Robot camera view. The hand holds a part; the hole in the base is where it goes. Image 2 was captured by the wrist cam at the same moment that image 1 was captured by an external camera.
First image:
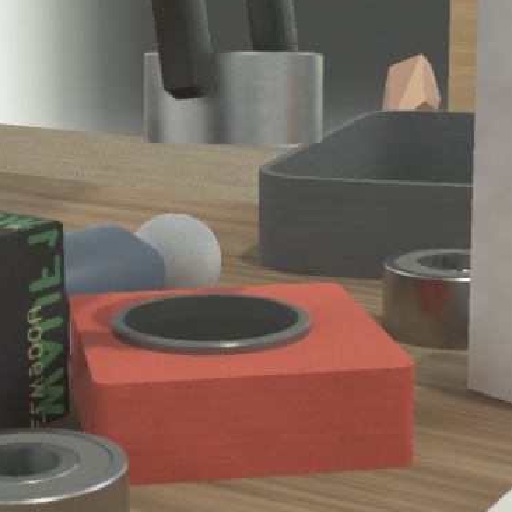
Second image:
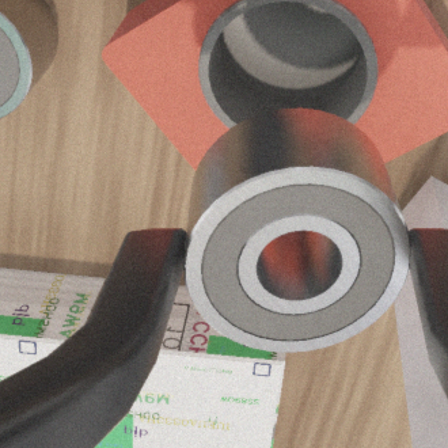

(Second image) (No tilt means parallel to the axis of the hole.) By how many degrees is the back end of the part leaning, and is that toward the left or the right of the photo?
7°, toward the right.

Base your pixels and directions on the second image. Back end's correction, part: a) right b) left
b

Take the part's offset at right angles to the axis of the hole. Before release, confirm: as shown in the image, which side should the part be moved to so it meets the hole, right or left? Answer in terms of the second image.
Left

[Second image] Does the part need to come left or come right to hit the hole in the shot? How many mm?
Left, 2 mm

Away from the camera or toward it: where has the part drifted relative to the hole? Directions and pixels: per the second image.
Away from it

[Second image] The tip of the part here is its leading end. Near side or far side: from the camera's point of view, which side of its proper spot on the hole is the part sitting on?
Far side

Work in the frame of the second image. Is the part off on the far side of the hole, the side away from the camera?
Yes

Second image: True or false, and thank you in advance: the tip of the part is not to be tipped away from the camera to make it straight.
True

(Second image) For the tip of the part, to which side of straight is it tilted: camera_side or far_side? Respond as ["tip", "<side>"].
["tip", "far_side"]
